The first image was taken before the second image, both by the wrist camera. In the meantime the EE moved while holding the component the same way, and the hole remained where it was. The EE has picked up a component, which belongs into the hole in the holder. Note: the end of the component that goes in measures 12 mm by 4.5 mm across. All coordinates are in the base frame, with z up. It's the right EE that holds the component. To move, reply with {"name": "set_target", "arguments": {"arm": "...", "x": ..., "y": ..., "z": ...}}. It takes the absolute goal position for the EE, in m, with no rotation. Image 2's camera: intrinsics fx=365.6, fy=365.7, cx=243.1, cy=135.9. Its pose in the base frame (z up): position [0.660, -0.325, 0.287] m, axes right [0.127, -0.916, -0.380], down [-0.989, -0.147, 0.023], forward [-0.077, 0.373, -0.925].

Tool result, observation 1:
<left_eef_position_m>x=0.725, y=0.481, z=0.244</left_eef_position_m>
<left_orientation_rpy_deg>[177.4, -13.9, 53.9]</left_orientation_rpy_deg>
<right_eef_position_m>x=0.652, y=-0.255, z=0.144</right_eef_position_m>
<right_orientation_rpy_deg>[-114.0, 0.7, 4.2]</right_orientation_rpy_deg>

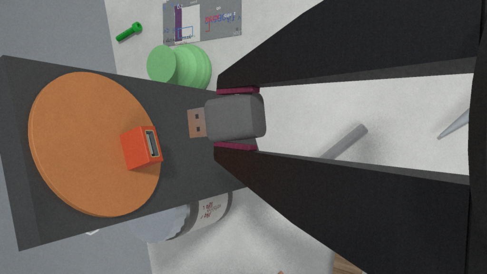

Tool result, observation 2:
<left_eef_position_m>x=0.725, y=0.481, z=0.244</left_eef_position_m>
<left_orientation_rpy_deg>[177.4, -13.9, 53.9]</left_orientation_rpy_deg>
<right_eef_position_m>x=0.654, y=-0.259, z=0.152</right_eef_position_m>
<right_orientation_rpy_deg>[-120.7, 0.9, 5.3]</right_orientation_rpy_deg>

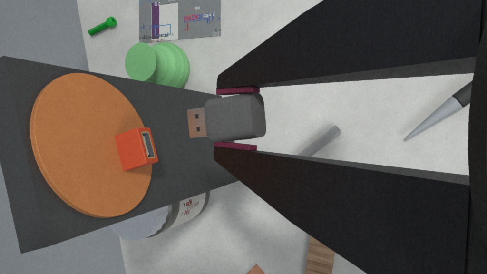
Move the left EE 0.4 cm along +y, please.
{"name": "set_target", "arguments": {"arm": "left", "x": 0.725, "y": 0.485, "z": 0.244}}

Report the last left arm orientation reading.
[177.4, -13.9, 53.9]
